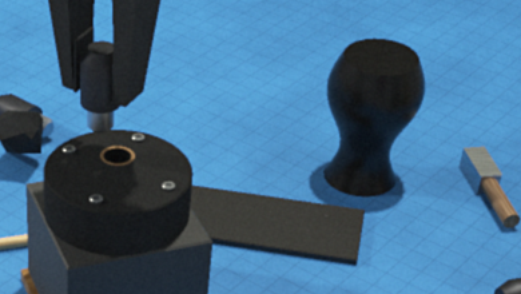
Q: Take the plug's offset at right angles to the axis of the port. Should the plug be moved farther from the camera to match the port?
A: No

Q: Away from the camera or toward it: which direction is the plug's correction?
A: Toward the camera.

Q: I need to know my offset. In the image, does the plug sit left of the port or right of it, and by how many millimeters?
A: Left of it, 8.6 mm
